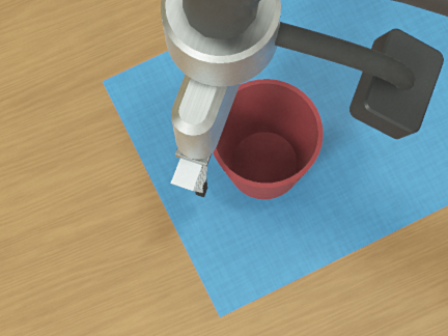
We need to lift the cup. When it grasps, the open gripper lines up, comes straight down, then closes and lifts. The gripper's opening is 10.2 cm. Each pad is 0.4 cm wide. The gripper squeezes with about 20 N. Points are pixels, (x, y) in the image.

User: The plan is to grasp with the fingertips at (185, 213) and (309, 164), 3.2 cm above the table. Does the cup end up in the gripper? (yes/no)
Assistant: no
